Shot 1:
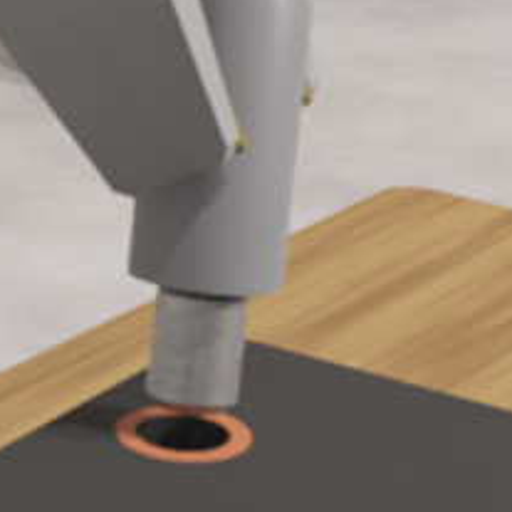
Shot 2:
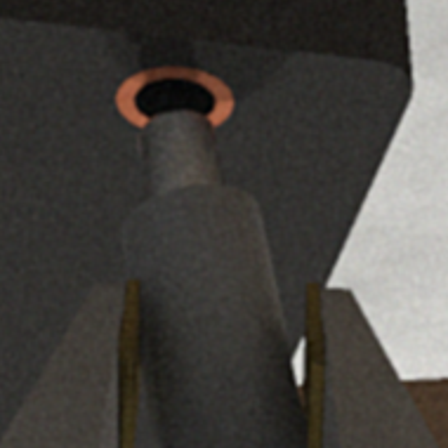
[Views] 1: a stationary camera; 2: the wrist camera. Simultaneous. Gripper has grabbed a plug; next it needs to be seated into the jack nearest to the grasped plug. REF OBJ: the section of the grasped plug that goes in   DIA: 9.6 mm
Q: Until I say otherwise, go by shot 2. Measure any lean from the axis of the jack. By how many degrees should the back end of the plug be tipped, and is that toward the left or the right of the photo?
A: 11°, toward the left.
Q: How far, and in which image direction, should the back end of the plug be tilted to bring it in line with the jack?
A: 11° to the left
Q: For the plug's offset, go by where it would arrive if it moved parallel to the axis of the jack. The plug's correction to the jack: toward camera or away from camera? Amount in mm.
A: Toward camera, 1 mm.
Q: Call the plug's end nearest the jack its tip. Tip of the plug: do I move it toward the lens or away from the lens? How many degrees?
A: Toward the lens, 2°
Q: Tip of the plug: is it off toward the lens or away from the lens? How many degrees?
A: Away from the lens, 2°
